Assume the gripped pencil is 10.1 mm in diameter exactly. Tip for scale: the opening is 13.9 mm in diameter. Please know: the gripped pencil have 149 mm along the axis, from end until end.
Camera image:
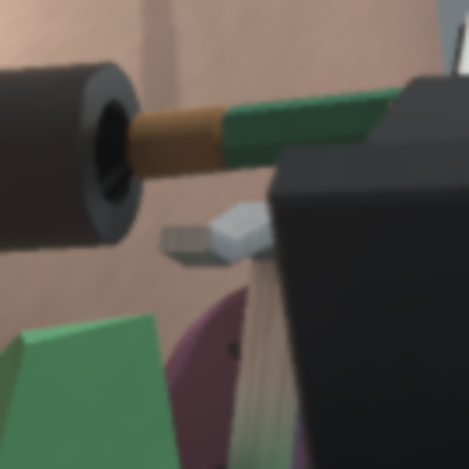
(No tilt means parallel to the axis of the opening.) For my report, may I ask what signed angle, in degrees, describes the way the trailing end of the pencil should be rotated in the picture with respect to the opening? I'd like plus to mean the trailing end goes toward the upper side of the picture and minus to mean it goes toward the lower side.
-2°

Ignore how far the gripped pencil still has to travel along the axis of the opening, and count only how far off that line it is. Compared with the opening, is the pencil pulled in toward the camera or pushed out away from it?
Pushed out

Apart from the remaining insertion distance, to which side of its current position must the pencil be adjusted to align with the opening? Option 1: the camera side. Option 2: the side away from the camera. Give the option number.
1

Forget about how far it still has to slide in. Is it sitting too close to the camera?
No
